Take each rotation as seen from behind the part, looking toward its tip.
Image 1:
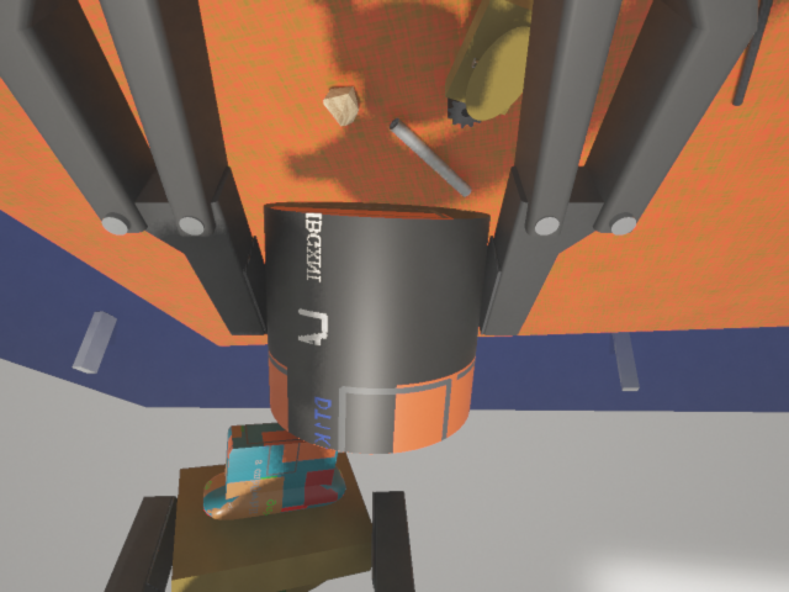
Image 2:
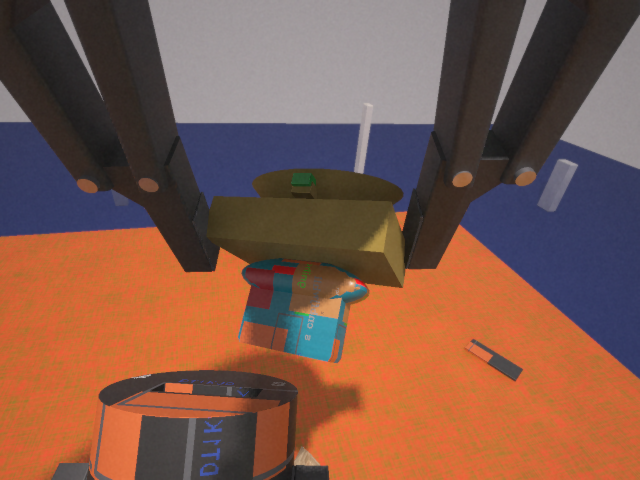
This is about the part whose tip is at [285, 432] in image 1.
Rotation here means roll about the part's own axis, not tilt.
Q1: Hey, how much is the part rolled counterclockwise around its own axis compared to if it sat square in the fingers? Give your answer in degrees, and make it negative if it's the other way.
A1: -20

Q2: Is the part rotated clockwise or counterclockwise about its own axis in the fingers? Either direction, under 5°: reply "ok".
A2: Clockwise

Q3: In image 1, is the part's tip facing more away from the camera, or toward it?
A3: Toward
